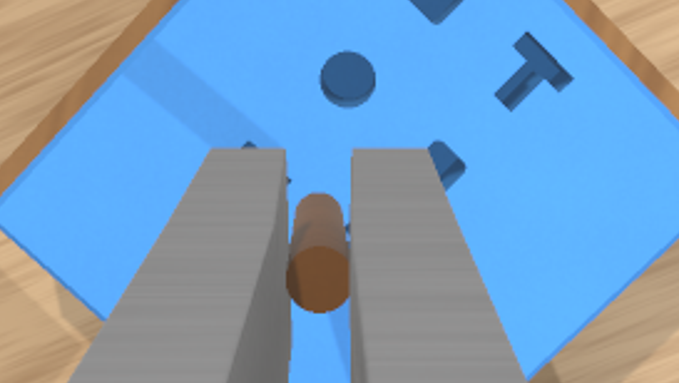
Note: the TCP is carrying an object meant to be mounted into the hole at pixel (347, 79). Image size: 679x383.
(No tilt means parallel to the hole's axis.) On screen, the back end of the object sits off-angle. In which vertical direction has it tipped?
Up
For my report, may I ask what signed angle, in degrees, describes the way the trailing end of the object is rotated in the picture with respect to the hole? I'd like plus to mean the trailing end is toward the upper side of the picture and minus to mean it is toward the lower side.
+4.3°
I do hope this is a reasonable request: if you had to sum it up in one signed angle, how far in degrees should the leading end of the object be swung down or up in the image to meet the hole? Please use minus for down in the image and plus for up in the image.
+4.3°
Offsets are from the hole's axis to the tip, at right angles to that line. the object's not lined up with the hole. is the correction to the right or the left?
to the right
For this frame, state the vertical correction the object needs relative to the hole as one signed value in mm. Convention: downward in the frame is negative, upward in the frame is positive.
+17.1 mm
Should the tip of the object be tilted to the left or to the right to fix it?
The tip should be tilted to the right.
